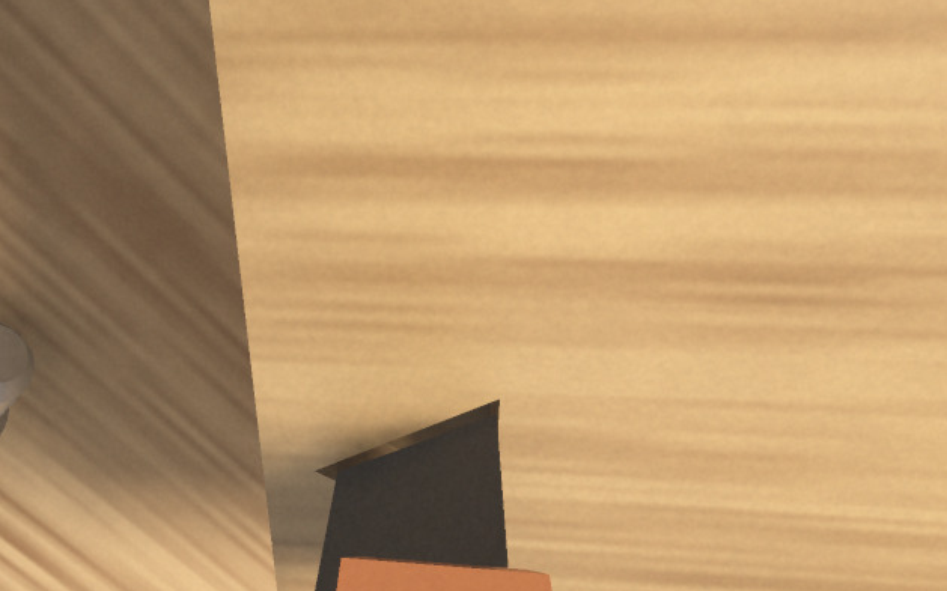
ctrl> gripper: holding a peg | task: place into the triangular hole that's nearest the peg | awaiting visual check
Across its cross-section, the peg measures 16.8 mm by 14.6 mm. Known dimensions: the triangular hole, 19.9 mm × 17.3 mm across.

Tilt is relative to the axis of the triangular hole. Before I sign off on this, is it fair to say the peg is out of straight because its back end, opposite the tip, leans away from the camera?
No
